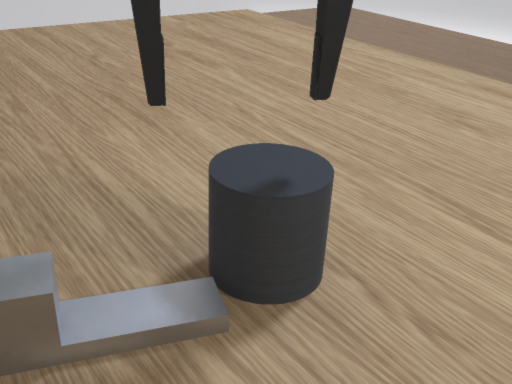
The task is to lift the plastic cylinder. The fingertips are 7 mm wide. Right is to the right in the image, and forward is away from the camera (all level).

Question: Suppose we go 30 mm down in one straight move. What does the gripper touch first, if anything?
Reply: Nothing
